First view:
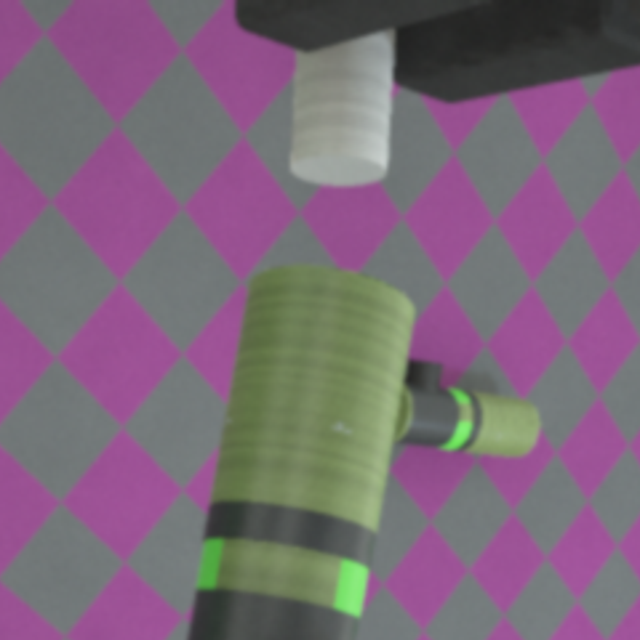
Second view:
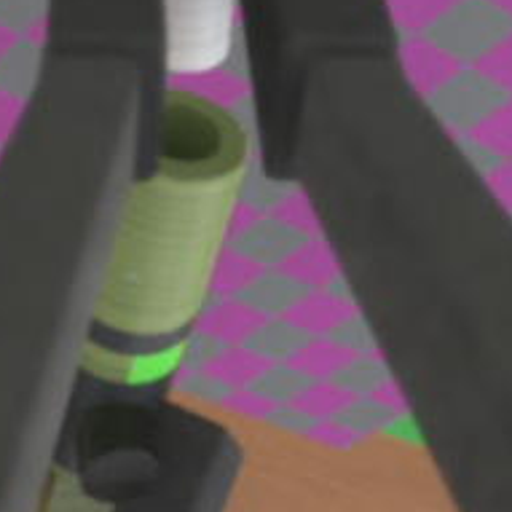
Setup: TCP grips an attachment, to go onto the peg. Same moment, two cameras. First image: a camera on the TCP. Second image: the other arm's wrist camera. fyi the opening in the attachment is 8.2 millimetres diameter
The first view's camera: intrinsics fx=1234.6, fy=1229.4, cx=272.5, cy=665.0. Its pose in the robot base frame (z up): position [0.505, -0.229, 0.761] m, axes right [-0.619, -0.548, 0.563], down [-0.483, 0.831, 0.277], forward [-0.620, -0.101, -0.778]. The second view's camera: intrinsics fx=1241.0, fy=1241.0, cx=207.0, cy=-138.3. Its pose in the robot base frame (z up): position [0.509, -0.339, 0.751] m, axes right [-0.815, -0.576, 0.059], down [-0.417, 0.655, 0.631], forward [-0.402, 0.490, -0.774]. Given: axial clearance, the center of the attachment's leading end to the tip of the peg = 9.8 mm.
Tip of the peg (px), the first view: (338, 170)
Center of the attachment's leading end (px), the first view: (332, 297)
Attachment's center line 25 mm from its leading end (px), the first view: (277, 603)
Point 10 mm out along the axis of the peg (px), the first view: (331, 299)
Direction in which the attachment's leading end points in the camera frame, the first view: [0.17, -0.98, 0.05]
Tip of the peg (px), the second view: (184, 44)
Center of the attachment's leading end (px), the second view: (178, 131)
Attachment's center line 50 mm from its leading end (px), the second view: (72, 493)
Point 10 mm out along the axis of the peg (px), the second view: (178, 132)
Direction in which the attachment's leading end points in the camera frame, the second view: [0.24, -0.87, -0.42]
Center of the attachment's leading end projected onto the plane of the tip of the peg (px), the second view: (184, 44)
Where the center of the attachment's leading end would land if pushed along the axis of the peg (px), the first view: (338, 170)

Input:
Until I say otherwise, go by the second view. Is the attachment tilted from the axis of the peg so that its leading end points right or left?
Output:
Right

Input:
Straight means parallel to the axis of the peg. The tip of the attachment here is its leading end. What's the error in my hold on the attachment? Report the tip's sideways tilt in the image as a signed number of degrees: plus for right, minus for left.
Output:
10°

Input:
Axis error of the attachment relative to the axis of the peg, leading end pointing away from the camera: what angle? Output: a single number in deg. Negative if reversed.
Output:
3

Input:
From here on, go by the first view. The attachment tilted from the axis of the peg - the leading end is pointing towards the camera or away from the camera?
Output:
Away

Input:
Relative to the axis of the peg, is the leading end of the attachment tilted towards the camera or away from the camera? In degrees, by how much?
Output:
Away, 8°
